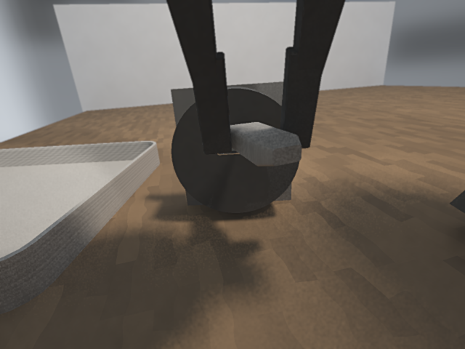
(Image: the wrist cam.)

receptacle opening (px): (230, 148)
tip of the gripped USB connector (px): (233, 128)
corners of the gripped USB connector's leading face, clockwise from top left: (220, 125), (245, 122), (245, 132), (221, 135)
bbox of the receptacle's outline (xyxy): [217, 142, 243, 154]
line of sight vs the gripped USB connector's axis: 22°
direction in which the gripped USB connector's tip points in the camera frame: [-0.34, -0.33, 0.88]
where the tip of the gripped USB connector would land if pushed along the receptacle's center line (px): (233, 127)
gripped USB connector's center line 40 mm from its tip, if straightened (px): (232, 154)
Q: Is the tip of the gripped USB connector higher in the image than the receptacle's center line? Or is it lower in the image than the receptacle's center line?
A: higher
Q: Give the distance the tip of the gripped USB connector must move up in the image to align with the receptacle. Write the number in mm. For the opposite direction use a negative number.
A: -10
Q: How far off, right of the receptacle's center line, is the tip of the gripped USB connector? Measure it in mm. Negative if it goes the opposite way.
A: 1
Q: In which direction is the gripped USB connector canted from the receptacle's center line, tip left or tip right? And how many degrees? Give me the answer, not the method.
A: left, 20°
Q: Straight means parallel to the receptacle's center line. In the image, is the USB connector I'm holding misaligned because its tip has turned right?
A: No
